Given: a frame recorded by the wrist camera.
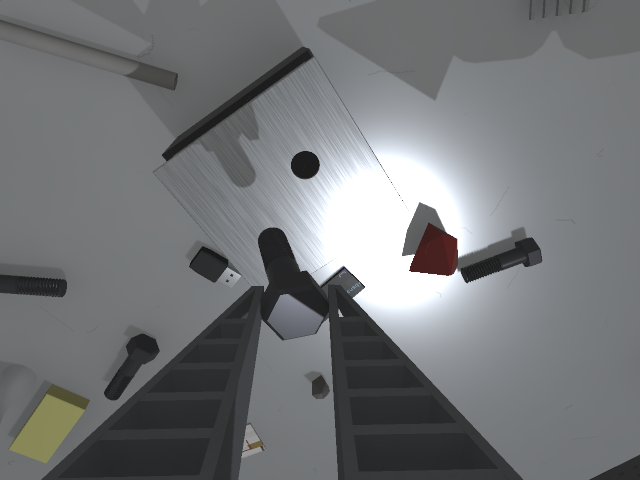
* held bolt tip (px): [271, 240]
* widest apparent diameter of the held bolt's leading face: 29 px
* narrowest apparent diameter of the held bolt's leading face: 25 px
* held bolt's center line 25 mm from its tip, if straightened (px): [272, 268]
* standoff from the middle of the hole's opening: 34.8 mm

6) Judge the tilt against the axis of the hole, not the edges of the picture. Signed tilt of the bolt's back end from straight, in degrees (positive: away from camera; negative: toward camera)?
+3°
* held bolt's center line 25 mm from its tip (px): [282, 270]

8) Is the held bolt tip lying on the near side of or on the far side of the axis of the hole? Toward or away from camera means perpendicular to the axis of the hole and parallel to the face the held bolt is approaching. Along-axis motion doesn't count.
far side
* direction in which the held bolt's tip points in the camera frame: [-0.24, -0.43, 0.87]

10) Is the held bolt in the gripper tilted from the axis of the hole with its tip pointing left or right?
left

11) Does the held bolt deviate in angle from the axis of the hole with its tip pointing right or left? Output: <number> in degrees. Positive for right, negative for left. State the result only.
-8
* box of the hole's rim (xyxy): [290, 150, 319, 179]
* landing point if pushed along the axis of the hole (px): [271, 210]

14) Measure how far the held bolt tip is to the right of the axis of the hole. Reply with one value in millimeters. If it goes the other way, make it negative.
-18.6
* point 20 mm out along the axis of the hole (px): [309, 177]
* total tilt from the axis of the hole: 8°
